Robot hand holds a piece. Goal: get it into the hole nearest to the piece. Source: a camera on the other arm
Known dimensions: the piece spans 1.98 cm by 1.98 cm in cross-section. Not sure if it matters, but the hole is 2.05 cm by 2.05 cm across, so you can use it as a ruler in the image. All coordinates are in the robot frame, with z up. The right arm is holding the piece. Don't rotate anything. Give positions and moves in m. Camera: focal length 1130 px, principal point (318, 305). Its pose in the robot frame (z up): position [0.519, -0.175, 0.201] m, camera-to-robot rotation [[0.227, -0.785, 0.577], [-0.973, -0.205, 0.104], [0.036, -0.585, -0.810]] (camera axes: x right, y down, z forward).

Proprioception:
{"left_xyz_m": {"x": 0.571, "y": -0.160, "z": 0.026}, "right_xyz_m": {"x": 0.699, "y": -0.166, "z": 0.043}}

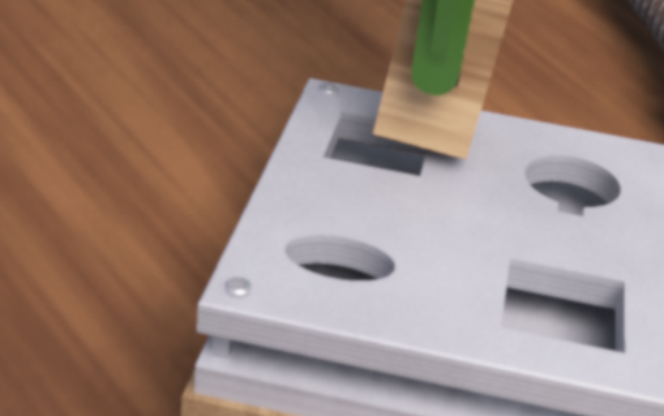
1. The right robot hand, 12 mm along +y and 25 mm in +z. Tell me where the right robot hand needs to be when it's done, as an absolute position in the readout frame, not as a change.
{"x": 0.699, "y": -0.154, "z": 0.068}

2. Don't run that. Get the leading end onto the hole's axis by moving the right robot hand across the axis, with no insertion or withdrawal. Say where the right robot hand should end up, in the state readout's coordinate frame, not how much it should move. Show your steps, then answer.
Now at {"x": 0.699, "y": -0.166, "z": 0.043}
Move by {"x": -0.003, "y": 0.009, "z": 0.001}
x: 0.699 - 0.003 = 0.696
y: -0.166 + 0.009 = -0.157
z: 0.043 + 0.001 = 0.044
=> {"x": 0.696, "y": -0.157, "z": 0.044}
